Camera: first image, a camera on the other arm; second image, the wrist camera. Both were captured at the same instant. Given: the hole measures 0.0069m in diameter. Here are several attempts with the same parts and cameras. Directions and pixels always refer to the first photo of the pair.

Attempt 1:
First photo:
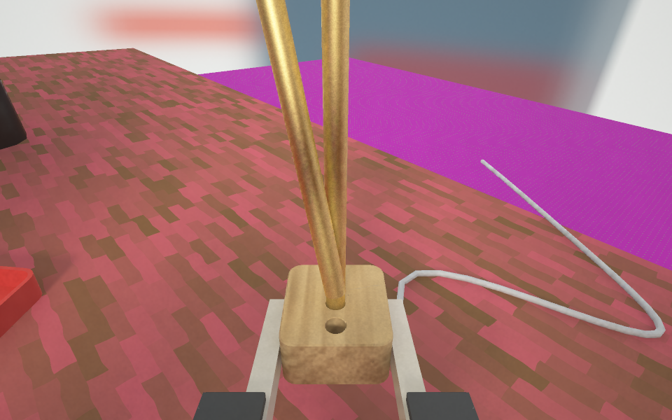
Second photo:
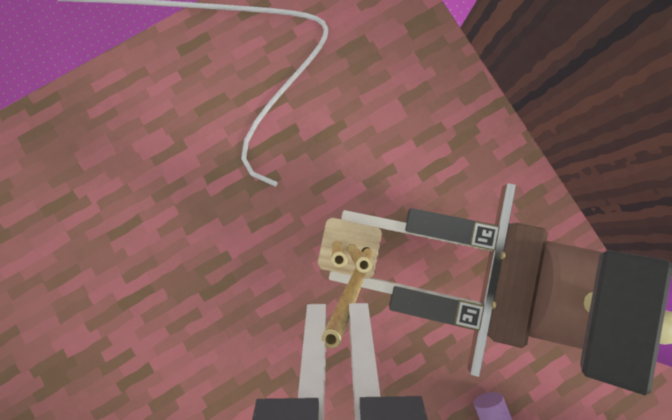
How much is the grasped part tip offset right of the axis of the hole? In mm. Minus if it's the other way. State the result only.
0
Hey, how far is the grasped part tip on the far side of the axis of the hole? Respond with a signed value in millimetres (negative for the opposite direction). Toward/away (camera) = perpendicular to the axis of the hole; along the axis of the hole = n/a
0
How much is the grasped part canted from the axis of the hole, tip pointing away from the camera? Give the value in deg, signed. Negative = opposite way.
-8
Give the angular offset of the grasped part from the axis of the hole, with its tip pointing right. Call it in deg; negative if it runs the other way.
11
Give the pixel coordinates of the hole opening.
(335,325)
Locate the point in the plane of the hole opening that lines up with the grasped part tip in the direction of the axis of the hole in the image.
(335,325)
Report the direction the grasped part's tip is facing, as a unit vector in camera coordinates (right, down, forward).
[0.18, 0.91, 0.37]

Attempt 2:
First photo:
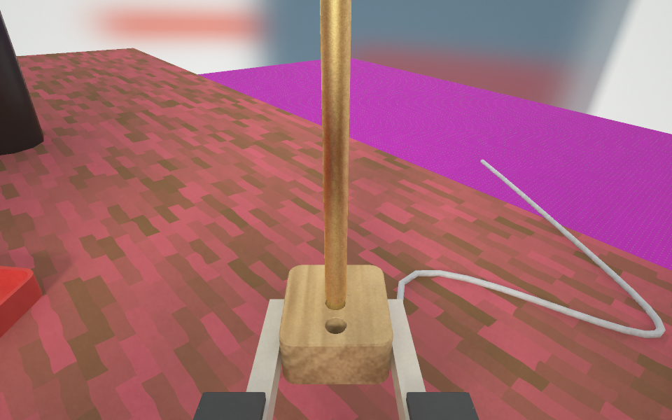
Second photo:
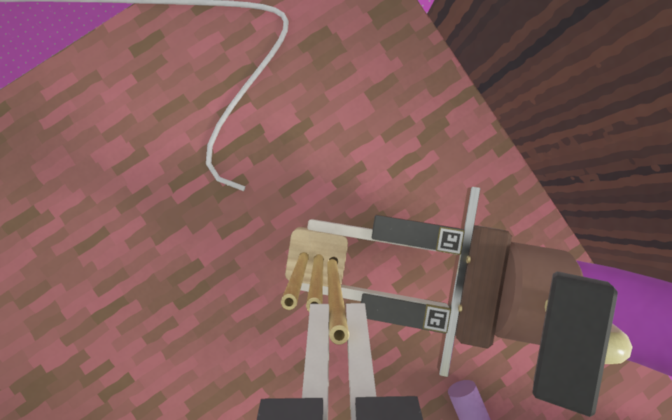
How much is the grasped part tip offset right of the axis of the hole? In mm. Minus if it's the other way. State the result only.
0
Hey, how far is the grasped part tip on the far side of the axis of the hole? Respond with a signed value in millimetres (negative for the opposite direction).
1
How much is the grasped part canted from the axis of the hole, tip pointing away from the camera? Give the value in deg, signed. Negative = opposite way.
0
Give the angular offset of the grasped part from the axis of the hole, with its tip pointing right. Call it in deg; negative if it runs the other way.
0
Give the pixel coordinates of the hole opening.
(335,325)
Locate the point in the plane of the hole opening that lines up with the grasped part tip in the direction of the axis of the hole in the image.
(335,322)
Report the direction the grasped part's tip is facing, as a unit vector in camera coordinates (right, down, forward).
[0.00, 0.86, 0.51]

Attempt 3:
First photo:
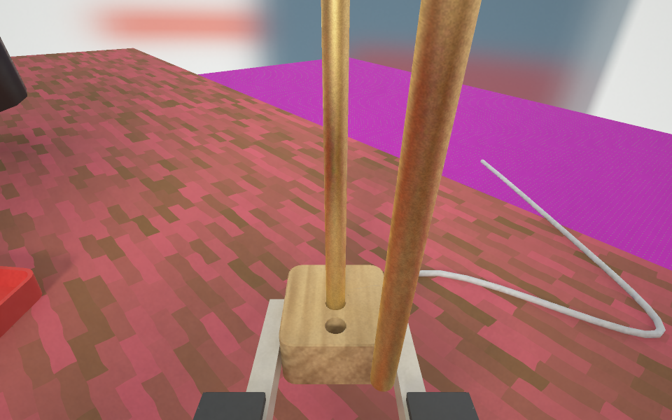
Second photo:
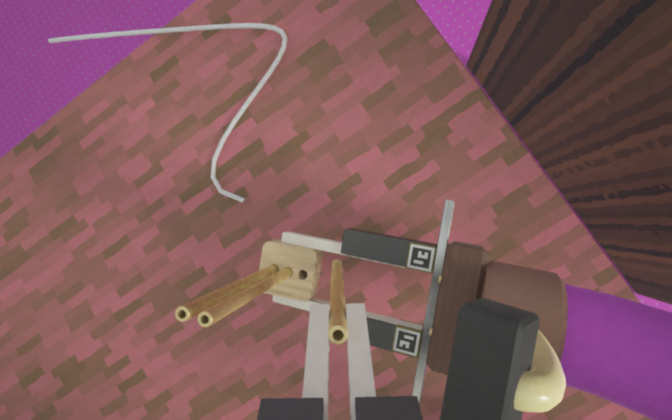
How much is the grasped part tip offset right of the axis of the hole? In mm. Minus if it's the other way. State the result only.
15
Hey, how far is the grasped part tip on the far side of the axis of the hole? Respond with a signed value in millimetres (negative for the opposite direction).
-22
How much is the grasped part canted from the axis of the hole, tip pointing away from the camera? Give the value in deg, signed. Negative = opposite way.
11
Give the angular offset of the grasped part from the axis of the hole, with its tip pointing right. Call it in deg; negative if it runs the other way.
-1
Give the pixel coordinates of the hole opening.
(335,325)
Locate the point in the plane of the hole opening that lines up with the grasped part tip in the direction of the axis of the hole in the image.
(381,389)
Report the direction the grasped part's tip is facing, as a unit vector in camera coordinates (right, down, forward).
[0.00, 0.75, 0.66]

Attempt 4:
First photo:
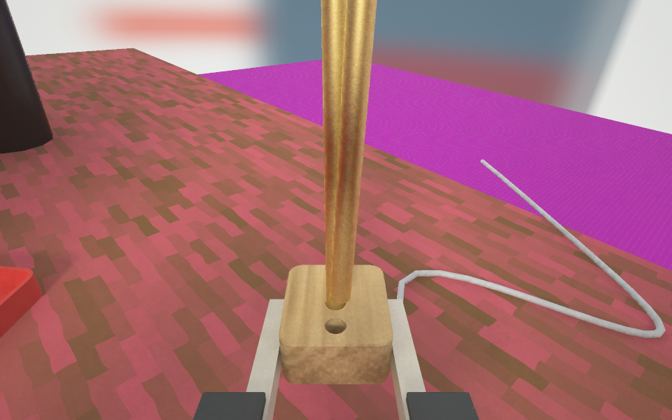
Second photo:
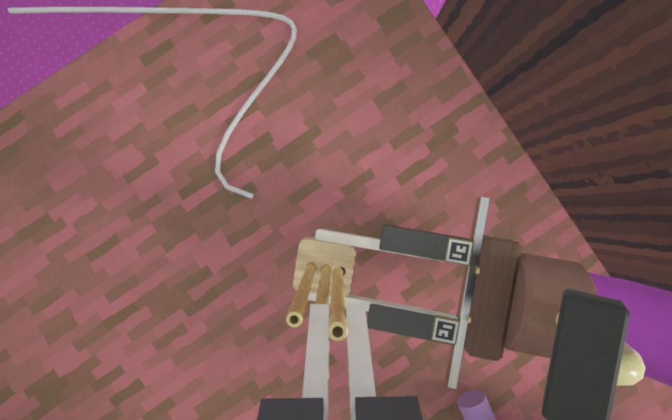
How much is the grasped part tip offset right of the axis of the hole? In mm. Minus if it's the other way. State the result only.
2
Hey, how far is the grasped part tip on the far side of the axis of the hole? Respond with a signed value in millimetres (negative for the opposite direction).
2
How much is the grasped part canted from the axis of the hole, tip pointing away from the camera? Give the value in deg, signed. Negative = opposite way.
-1
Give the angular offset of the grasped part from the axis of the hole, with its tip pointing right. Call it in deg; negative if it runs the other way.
-3
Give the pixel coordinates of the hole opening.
(335,325)
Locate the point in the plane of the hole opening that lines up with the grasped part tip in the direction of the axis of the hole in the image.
(340,319)
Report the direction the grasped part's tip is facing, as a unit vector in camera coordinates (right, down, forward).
[-0.05, 0.87, 0.50]
